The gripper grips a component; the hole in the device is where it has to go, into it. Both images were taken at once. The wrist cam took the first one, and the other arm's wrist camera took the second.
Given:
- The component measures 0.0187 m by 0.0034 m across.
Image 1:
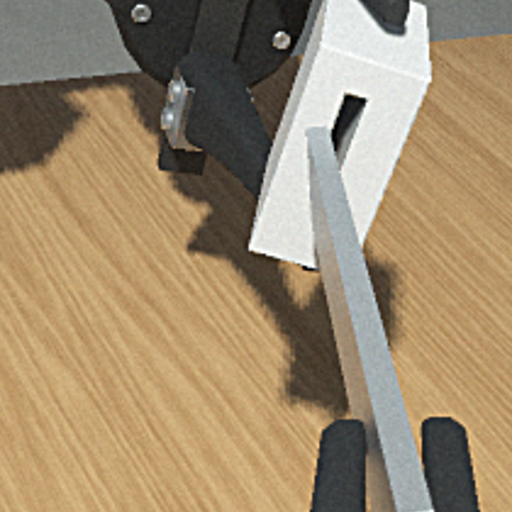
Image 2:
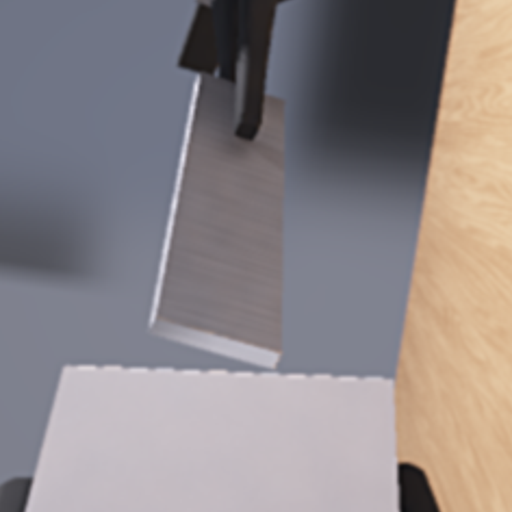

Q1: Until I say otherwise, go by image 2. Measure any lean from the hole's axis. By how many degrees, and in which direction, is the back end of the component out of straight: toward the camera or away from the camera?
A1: 10°, away from the camera
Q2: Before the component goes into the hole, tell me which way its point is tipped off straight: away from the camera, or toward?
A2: Toward
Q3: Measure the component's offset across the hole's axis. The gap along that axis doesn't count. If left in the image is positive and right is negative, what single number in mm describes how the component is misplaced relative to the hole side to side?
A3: -1.5 mm
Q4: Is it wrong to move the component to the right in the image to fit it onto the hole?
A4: Yes
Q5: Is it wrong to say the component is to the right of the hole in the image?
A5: No
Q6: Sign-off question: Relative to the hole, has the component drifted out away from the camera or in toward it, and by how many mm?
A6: In toward the camera, 2.5 mm
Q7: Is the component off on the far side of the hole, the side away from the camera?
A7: No
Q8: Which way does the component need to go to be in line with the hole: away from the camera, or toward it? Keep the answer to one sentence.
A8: It needs to go away from the camera.
